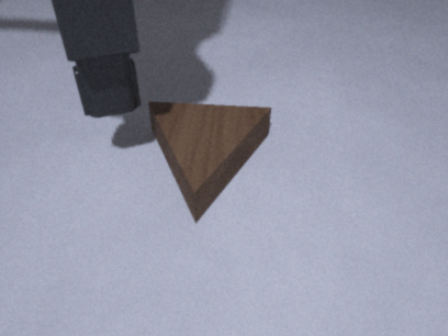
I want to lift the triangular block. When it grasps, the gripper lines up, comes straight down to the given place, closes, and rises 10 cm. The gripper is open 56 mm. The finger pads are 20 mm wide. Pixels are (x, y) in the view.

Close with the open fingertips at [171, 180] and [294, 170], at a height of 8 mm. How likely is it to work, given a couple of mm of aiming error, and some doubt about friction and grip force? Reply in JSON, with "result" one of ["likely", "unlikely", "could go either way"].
{"result": "could go either way"}
